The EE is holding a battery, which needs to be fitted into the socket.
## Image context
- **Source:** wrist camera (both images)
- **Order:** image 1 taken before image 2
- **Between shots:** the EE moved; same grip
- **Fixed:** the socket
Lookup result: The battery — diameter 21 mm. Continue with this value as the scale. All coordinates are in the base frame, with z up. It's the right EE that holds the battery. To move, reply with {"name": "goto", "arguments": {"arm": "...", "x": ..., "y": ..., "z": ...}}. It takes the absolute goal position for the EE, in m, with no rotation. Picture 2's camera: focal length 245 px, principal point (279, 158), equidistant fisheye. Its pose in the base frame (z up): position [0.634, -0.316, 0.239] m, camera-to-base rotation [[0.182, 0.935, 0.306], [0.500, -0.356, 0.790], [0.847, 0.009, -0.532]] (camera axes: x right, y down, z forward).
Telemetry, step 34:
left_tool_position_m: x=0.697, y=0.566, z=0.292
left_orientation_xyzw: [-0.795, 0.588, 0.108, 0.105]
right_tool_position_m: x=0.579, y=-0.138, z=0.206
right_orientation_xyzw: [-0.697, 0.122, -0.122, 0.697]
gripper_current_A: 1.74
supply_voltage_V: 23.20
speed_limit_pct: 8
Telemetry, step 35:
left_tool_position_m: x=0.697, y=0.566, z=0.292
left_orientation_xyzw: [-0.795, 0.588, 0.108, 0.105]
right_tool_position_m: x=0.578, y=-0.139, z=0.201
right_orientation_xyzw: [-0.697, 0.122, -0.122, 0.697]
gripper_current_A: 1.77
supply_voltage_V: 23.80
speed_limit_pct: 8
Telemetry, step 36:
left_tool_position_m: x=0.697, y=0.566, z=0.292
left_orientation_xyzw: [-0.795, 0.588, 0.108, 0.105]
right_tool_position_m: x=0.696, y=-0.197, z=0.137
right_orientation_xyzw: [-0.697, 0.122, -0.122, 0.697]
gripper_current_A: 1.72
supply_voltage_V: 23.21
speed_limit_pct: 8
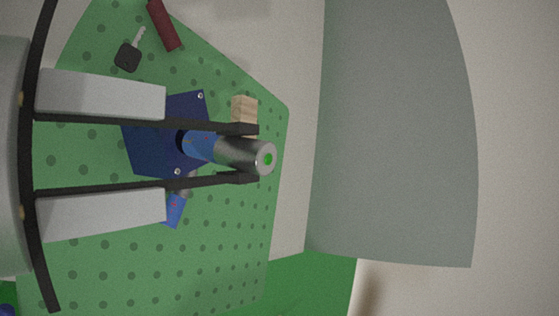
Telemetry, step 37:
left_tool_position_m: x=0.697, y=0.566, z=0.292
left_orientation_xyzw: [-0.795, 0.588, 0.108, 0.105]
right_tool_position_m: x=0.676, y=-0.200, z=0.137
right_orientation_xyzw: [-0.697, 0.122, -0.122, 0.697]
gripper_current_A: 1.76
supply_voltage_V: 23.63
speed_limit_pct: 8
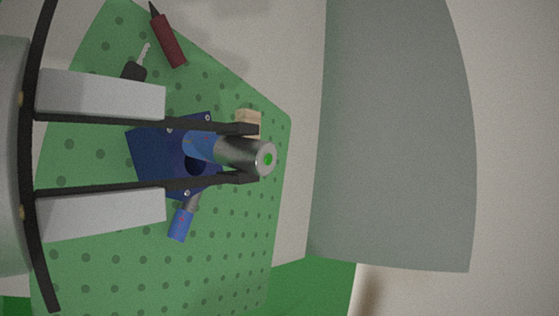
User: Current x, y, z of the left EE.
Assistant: x=0.697, y=0.566, z=0.292
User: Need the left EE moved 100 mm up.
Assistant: {"name": "goto", "arguments": {"arm": "left", "x": 0.697, "y": 0.566, "z": 0.392}}
